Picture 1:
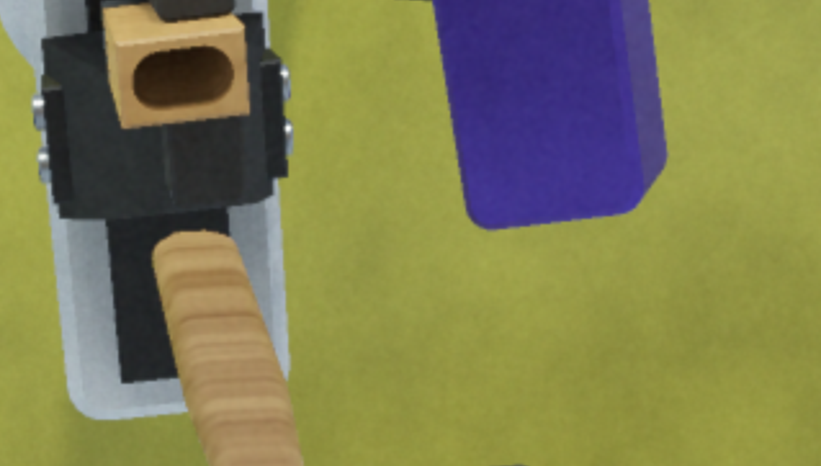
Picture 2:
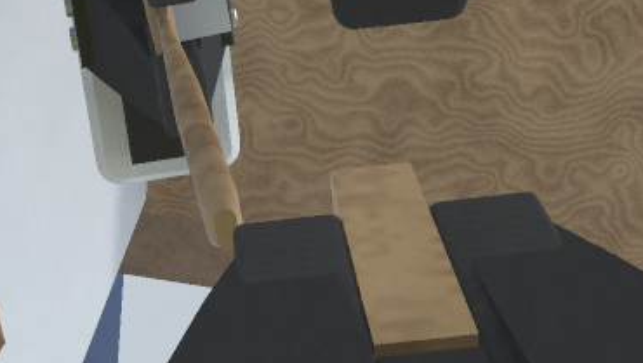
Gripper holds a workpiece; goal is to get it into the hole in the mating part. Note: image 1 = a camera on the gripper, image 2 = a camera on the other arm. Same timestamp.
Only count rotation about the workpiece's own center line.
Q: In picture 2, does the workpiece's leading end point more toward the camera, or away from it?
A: Toward
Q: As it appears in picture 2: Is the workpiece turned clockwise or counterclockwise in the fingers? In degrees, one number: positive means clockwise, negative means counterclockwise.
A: -3
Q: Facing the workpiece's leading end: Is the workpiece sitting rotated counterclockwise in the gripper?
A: Yes
